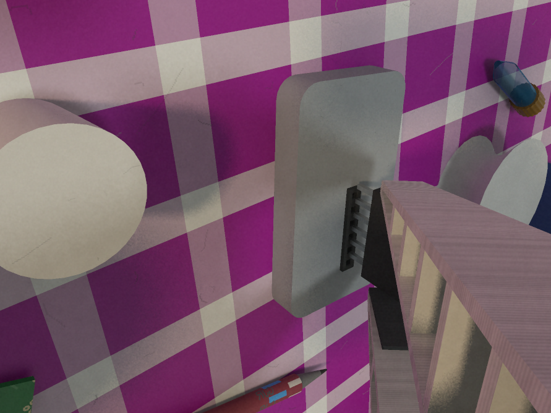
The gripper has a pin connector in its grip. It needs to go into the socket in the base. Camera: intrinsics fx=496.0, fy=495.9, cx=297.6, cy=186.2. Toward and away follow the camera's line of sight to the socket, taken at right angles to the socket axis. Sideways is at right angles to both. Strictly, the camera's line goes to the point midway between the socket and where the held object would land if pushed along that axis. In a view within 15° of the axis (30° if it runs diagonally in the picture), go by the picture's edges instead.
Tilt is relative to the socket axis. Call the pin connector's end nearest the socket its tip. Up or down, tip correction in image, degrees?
Down 2°
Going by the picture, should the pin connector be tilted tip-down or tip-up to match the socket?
tip-down
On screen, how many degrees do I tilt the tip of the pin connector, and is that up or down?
2°, down
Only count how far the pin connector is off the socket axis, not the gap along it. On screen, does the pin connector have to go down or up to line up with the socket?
Down
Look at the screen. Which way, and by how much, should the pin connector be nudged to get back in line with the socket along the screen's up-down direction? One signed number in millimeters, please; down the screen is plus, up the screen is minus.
+3.1 mm
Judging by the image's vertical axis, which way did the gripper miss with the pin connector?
Up
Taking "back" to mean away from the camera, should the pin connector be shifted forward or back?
back
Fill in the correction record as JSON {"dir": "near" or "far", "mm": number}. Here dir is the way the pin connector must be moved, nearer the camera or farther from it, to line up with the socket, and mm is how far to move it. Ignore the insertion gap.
{"dir": "far", "mm": 2.2}
